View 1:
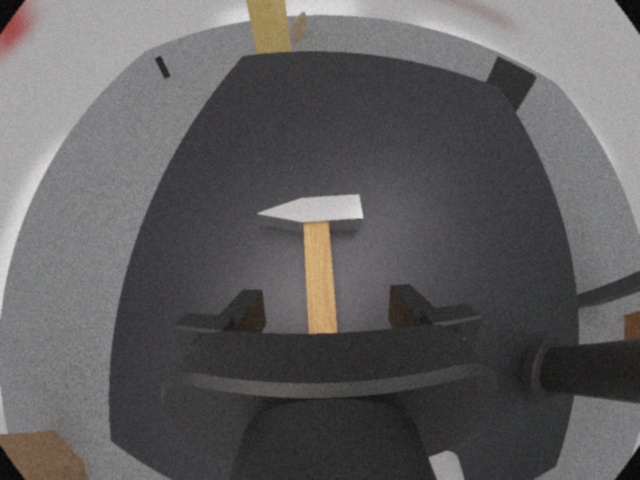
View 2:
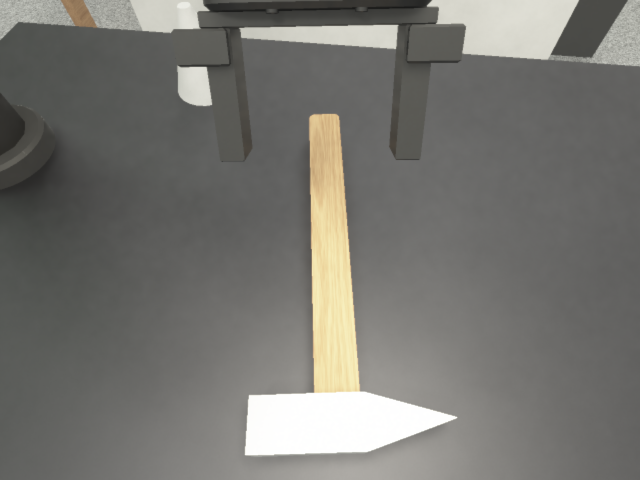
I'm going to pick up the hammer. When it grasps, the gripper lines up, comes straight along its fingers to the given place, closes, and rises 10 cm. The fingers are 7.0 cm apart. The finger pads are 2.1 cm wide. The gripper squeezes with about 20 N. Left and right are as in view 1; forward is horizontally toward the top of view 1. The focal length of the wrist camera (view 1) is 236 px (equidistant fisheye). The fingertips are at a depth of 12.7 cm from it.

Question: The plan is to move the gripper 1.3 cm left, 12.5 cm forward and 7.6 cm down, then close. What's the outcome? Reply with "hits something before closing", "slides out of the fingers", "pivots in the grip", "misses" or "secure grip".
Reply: misses
